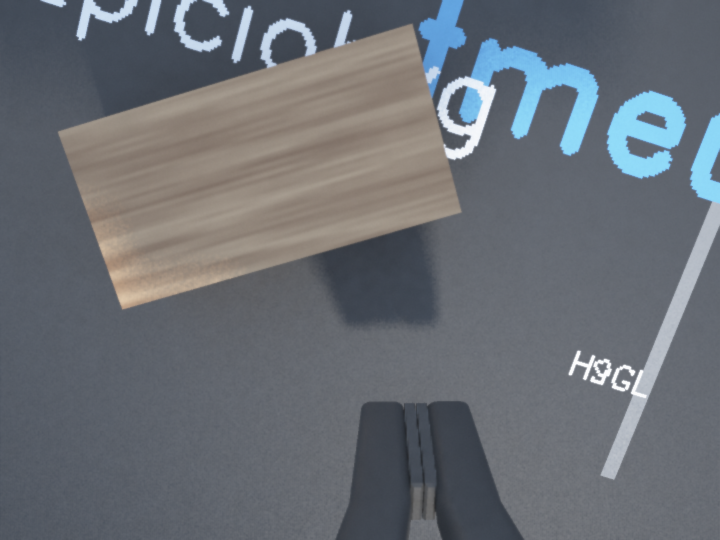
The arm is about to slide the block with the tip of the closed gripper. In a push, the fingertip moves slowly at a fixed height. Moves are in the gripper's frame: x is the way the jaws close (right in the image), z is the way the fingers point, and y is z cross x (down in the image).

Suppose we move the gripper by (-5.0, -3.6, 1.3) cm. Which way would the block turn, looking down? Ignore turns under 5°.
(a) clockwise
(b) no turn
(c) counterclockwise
a

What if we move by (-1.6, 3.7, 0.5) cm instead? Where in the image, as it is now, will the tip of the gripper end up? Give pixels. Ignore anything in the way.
(340, 518)

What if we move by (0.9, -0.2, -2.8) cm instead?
(483, 533)

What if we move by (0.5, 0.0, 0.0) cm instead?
(436, 418)
